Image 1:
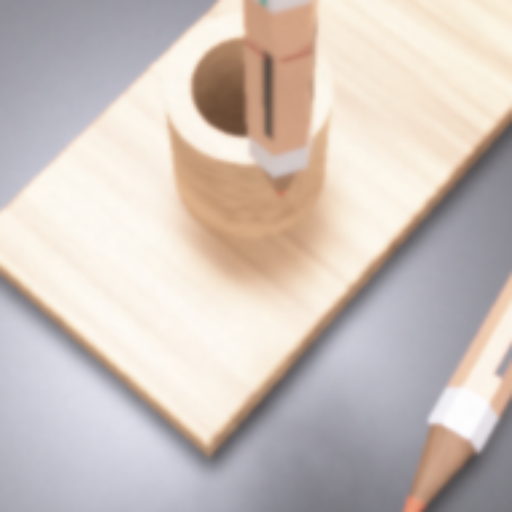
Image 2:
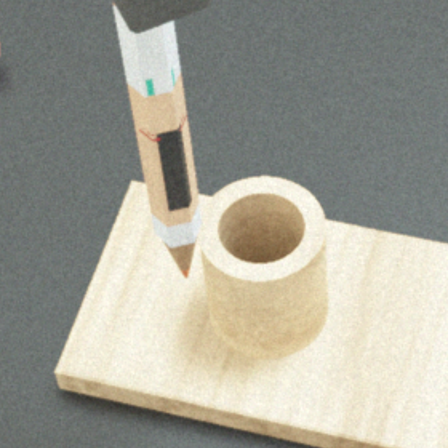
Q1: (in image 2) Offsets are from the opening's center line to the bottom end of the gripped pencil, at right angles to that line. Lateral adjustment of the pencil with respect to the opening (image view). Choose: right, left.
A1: Right

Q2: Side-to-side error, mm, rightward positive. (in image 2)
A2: -15.1 mm

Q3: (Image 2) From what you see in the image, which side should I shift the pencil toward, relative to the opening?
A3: The right

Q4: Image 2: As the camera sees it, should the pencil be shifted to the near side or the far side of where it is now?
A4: the far side
